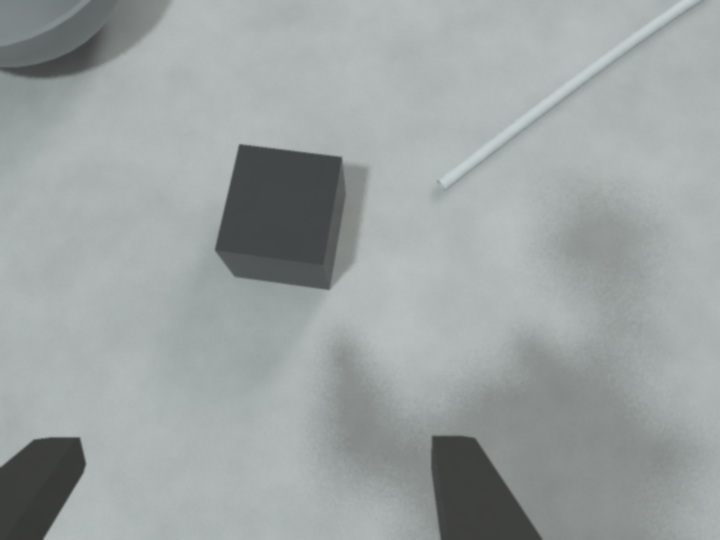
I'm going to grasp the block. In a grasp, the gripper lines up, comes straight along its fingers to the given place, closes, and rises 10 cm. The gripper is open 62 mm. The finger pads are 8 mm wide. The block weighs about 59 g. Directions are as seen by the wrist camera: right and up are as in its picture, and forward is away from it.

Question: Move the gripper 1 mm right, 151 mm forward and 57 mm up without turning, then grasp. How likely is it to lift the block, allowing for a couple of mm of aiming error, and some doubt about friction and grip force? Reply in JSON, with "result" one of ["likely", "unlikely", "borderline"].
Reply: {"result": "unlikely"}
